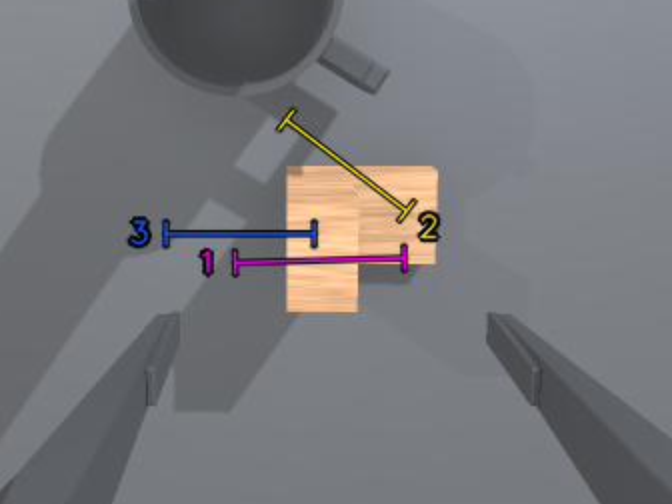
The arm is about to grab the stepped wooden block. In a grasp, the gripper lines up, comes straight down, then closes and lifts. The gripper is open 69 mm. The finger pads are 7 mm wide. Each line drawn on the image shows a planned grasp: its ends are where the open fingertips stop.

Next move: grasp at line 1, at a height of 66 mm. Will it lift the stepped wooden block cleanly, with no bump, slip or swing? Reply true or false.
true
